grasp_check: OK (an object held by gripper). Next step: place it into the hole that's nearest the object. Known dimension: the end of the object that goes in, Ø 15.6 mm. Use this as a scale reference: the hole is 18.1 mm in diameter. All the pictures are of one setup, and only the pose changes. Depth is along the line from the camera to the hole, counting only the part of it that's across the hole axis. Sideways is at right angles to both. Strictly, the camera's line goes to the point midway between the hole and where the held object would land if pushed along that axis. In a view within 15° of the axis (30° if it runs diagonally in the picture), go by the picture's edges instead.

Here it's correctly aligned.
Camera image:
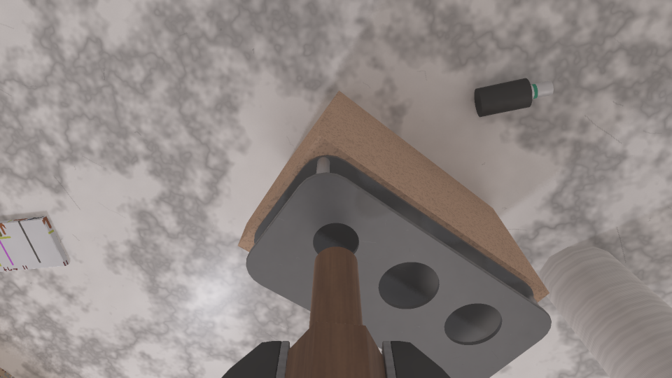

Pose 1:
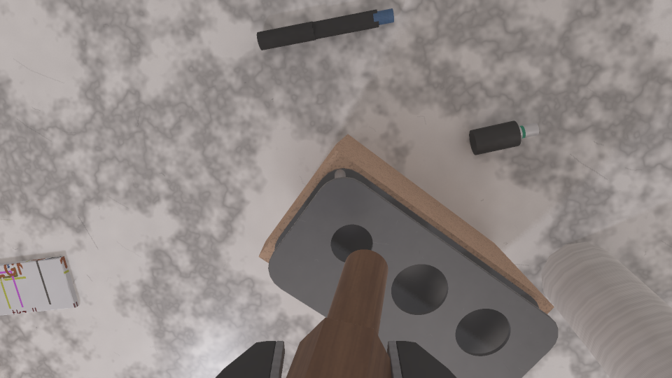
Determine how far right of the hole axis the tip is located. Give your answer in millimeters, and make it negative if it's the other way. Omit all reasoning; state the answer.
4.8
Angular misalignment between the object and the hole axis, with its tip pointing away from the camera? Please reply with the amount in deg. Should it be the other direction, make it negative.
-8.2
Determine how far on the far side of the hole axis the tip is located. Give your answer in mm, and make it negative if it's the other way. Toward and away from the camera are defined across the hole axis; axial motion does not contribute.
-2.4
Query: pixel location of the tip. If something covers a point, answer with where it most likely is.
(367, 265)
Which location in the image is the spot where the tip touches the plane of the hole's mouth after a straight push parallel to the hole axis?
(362, 237)
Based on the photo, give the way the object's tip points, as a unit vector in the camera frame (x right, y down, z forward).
[0.22, -0.42, 0.88]
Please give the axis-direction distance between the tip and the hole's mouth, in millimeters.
25.4 mm

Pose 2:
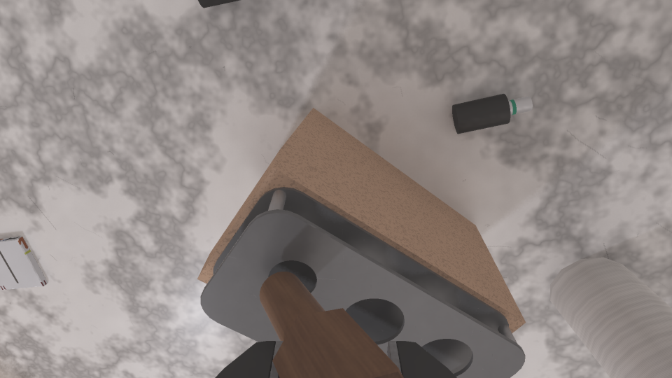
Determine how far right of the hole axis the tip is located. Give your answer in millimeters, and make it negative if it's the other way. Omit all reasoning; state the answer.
-4.0
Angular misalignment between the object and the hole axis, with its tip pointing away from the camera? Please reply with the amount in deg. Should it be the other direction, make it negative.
20.6
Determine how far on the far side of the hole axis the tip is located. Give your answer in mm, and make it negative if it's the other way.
2.0
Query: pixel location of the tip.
(279, 290)
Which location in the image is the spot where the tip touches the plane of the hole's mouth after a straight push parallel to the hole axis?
(281, 282)
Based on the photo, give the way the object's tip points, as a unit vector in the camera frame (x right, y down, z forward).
[-0.40, -0.16, 0.90]
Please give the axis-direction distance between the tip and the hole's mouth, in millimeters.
4.1 mm

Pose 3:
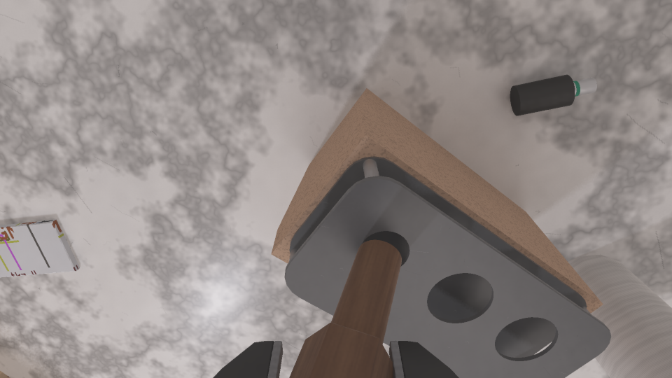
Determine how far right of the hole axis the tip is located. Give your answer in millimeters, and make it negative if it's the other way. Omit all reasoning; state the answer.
-1.5
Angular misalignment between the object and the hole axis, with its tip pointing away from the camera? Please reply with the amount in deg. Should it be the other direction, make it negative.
-4.4
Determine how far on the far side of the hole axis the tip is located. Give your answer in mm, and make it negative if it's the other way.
-1.3
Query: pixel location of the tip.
(380, 253)
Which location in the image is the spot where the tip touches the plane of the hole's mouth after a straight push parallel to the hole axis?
(379, 250)
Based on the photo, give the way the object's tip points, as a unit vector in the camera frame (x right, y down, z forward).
[0.30, -0.55, 0.78]
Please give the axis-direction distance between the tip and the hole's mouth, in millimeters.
2.2 mm

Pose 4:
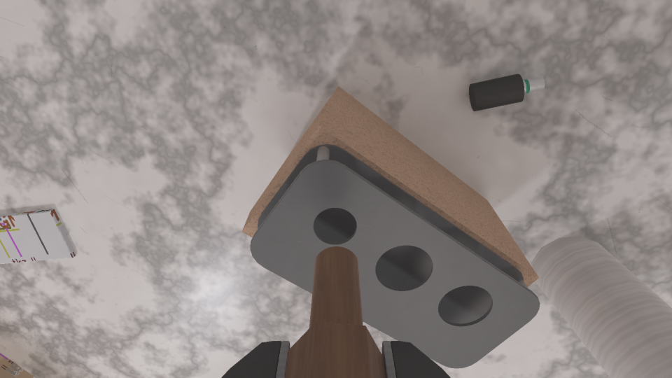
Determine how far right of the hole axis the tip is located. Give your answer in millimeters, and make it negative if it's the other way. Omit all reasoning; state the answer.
0.6
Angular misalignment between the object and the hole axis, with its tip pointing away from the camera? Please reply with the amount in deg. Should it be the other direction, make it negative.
-0.1
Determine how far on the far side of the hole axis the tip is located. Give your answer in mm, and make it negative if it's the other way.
0.7
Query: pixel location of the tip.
(336, 261)
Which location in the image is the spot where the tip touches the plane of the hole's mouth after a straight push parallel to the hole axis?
(336, 228)
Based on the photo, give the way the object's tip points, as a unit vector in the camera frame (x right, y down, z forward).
[0.00, -0.45, 0.89]
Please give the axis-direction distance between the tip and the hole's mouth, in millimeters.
22.3 mm

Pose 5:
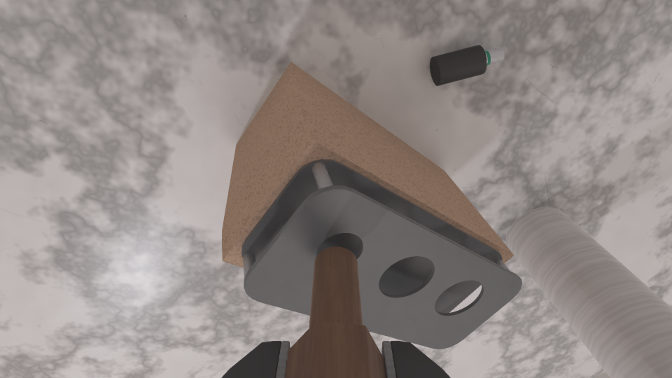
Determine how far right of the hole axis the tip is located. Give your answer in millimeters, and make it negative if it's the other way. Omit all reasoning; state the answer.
-2.8
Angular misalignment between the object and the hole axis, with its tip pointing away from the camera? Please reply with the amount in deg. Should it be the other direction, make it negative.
12.5
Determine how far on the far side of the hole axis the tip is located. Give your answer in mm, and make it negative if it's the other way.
-0.9
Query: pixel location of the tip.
(336, 261)
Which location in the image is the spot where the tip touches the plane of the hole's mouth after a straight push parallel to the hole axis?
(332, 252)
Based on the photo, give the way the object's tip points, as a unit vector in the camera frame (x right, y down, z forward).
[0.00, -0.45, 0.89]
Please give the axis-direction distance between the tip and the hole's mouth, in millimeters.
4.9 mm

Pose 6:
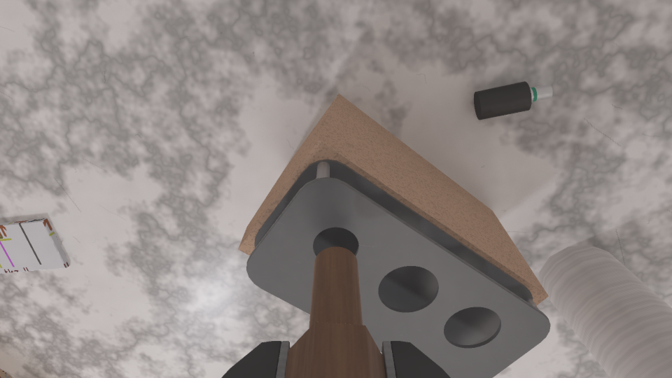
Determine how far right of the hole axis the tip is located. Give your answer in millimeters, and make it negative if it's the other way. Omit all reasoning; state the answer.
0.0
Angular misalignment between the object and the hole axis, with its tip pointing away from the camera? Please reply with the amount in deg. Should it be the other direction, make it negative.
0.0
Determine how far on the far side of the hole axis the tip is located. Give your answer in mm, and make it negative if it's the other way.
-1.9
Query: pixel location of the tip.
(336, 261)
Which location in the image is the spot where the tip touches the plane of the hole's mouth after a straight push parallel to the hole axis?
(336, 242)
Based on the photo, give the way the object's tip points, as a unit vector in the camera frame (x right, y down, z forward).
[0.00, -0.45, 0.89]
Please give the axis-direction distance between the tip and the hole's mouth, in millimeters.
11.8 mm

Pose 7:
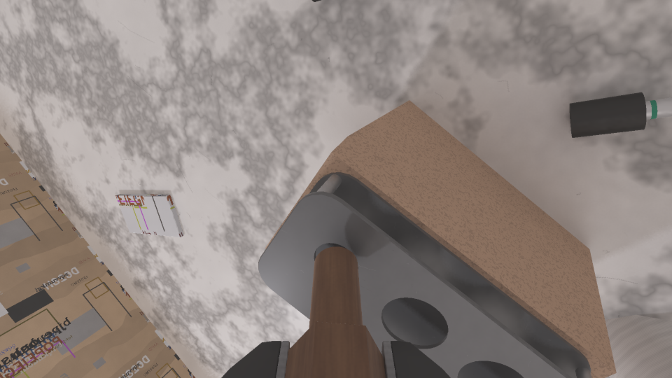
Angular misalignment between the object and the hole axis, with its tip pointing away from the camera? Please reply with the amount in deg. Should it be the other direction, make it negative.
9.8
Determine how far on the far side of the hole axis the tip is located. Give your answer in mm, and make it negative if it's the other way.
-5.4
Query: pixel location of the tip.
(336, 261)
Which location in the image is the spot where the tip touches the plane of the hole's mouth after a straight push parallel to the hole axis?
(340, 253)
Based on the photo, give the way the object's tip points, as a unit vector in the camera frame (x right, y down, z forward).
[0.00, -0.45, 0.89]
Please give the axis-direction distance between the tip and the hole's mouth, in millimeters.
5.0 mm
